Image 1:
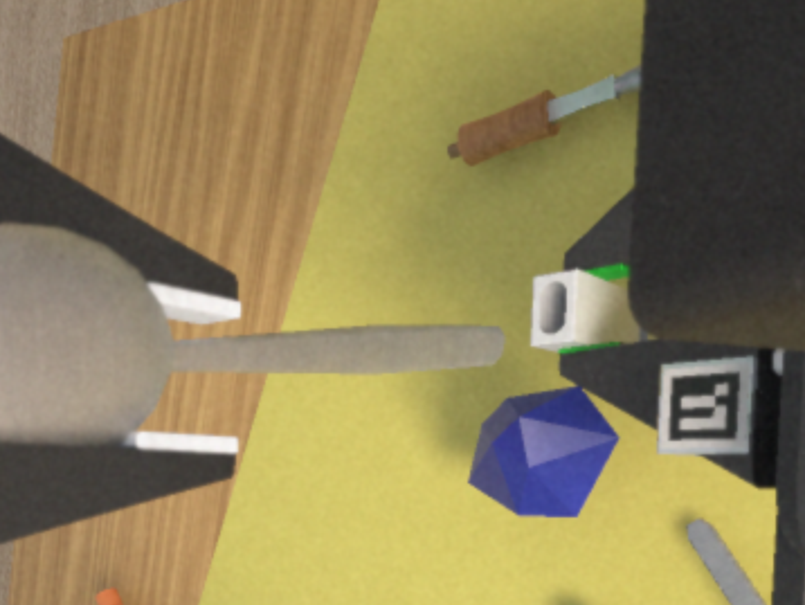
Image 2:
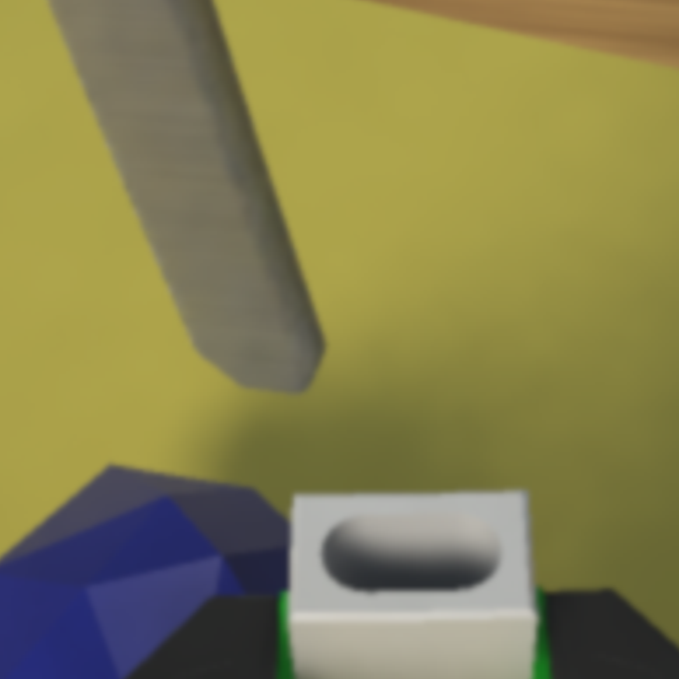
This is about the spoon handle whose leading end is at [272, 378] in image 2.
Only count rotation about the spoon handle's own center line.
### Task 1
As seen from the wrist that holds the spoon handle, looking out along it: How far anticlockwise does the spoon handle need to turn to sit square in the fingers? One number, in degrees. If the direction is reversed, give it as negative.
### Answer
13

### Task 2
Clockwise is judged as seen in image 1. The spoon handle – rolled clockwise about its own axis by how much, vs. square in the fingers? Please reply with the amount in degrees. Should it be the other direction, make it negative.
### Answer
13

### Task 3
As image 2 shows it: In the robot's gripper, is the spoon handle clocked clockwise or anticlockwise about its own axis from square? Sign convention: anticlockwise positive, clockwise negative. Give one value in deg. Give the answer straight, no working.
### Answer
-13
